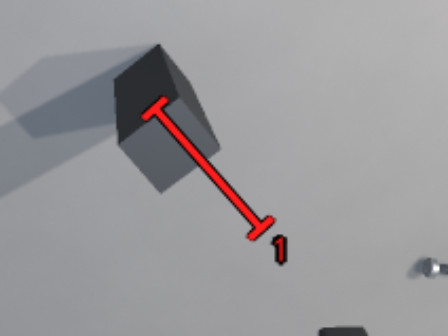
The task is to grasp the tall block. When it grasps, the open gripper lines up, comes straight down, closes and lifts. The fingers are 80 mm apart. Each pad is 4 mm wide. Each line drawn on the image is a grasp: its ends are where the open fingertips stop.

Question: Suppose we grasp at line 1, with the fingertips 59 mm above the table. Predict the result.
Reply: A finger hits the tall block on the way in.
